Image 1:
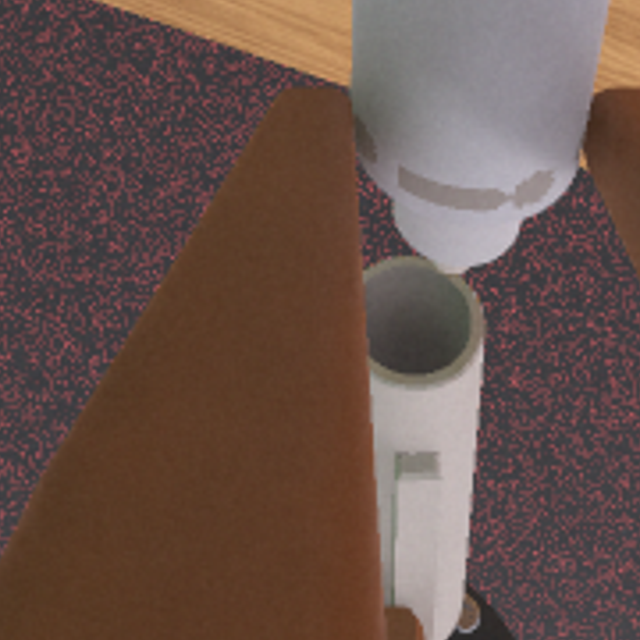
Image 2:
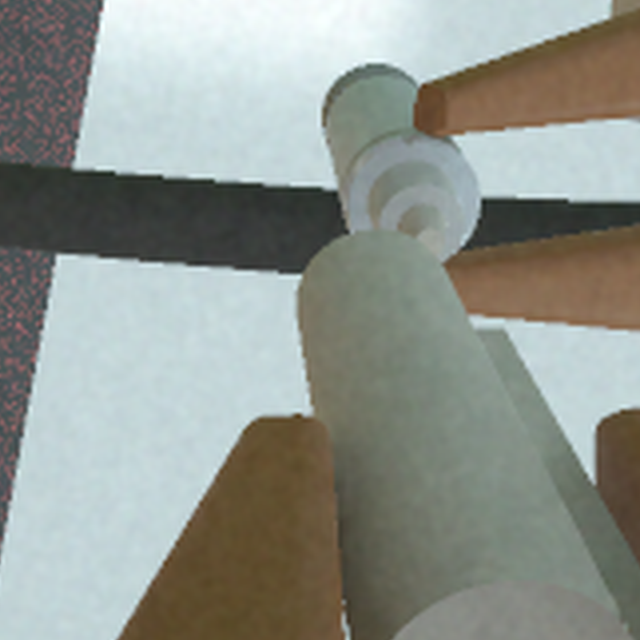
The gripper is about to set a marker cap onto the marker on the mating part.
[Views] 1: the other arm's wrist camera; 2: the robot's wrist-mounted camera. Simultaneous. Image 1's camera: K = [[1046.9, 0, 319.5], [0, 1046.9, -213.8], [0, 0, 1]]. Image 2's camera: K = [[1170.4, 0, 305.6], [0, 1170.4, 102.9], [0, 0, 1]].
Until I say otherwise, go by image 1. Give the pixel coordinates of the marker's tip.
(451, 255)

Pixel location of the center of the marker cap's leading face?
(411, 317)

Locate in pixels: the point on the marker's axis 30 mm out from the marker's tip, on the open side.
(431, 457)

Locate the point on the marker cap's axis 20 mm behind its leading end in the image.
(408, 439)

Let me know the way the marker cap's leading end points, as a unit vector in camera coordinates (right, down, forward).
[-0.02, -0.88, -0.47]

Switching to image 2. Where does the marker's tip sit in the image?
(429, 243)

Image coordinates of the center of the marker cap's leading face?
(373, 301)

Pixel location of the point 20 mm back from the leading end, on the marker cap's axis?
(408, 410)

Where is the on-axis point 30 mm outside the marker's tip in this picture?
(480, 362)

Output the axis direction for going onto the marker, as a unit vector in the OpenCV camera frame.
[-0.04, -0.21, 0.98]

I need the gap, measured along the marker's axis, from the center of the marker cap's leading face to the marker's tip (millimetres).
20.6

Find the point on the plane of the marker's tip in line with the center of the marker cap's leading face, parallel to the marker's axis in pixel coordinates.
(355, 229)

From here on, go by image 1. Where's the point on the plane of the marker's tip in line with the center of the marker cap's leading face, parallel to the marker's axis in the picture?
(422, 173)

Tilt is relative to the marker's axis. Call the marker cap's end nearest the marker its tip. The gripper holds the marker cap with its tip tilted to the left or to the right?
The tip is tilted to the left.

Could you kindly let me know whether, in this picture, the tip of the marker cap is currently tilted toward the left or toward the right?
The tip is tilted toward the left.

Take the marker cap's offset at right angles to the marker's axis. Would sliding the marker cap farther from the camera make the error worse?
Yes

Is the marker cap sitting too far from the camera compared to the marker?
Yes

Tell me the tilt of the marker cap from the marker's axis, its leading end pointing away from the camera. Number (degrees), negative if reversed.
2

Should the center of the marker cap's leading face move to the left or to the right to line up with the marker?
Right

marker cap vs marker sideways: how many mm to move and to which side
3.0 mm, right
